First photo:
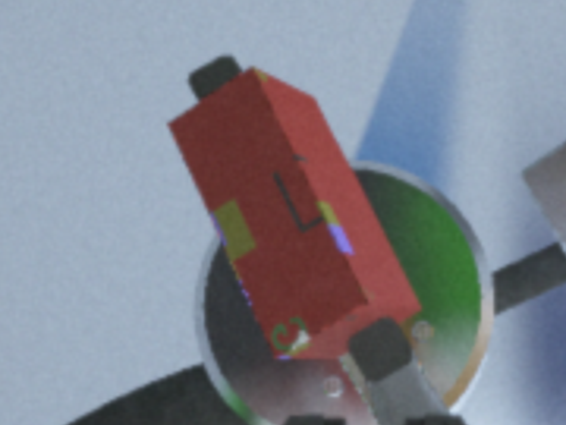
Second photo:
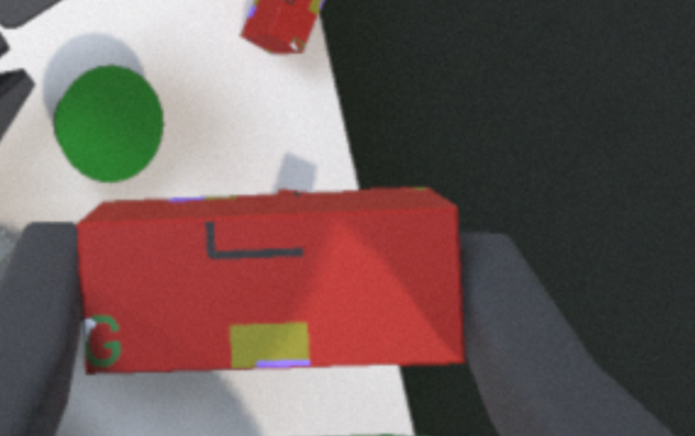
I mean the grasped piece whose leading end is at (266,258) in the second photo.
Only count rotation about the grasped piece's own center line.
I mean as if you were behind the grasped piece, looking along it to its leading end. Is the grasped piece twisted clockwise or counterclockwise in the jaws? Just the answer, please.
counterclockwise
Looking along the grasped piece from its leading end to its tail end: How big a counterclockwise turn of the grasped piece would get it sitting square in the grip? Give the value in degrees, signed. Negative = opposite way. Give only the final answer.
4.3
